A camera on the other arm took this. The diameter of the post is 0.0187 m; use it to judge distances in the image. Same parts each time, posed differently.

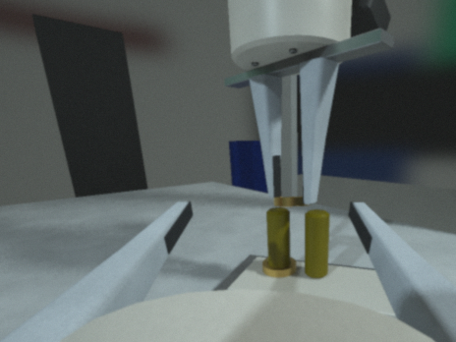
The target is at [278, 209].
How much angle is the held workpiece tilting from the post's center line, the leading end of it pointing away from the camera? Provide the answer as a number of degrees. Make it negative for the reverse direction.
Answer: -10
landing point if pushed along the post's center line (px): [292, 210]

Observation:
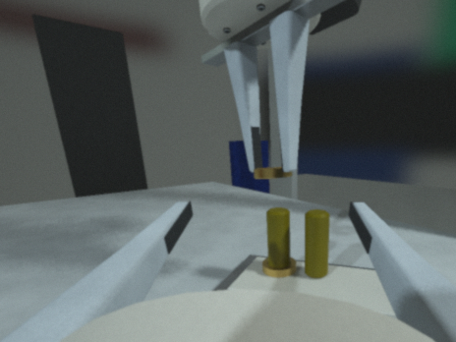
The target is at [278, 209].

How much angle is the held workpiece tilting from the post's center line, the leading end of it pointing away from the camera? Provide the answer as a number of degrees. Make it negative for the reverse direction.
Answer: -3
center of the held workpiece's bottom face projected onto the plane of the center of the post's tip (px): [274, 211]

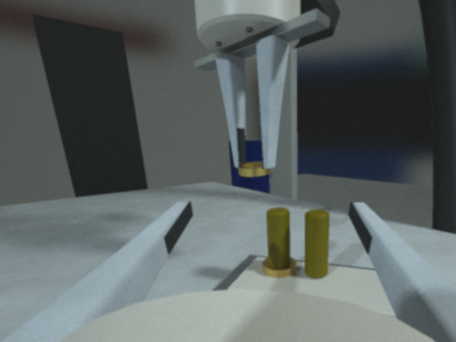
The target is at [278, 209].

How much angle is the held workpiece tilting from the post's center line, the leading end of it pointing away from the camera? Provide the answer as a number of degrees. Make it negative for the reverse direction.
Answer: +7
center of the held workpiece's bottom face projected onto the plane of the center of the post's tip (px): [256, 202]

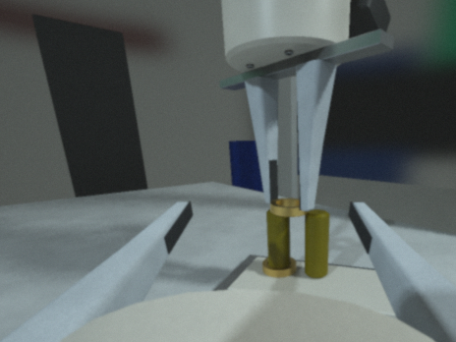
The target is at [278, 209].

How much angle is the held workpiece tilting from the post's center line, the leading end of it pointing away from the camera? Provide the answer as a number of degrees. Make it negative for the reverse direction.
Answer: +3
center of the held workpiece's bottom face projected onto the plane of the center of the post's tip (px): [289, 212]

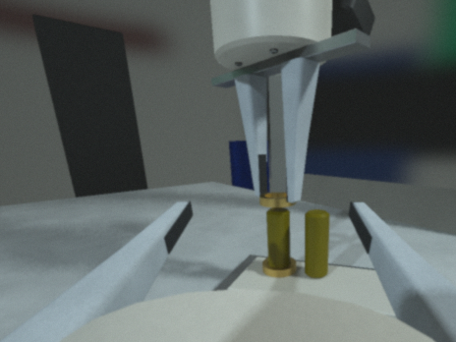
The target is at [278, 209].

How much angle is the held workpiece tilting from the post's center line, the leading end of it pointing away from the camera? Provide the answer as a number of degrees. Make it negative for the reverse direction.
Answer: 0
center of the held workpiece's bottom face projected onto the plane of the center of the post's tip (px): [278, 209]
